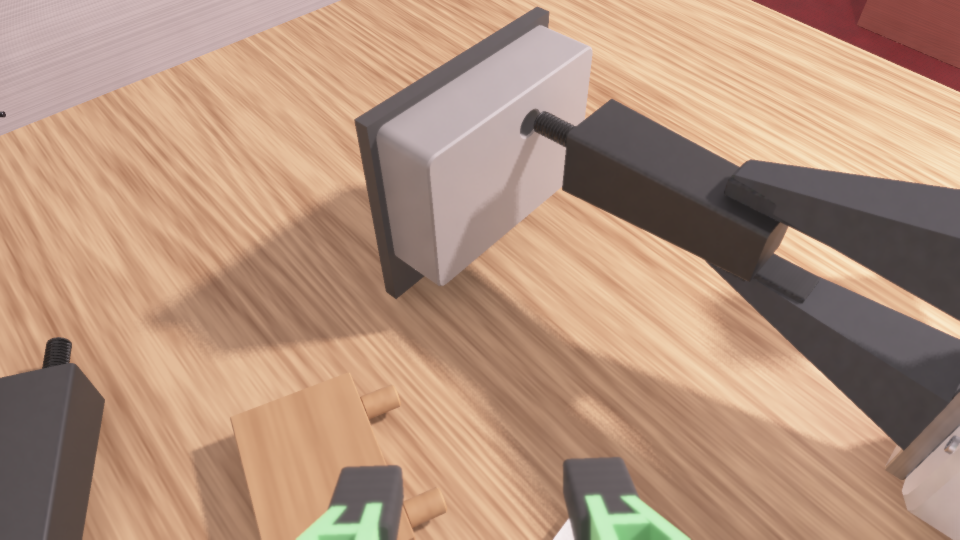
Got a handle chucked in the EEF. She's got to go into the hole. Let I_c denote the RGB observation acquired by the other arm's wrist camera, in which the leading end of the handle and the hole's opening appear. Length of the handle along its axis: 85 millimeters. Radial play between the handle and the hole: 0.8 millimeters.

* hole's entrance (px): [530, 123]
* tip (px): [540, 121]
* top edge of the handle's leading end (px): [545, 111]
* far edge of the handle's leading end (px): [544, 123]
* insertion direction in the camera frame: [-0.75, -0.50, 0.45]
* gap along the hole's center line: 0.2 mm
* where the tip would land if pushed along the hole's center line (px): [539, 121]
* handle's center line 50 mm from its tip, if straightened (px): [667, 186]
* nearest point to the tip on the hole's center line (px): [530, 124]

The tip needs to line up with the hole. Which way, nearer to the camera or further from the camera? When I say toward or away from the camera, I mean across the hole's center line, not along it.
nearer

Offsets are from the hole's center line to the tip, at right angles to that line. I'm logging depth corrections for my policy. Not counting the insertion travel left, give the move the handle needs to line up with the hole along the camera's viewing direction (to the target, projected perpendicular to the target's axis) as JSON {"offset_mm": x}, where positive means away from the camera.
{"offset_mm": -5.2}

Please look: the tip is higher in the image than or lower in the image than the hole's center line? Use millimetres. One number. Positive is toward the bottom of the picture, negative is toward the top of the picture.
-2.3

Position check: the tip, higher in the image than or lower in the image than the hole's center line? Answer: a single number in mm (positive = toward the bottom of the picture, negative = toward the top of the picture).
-2.3
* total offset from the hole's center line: 5.7 mm
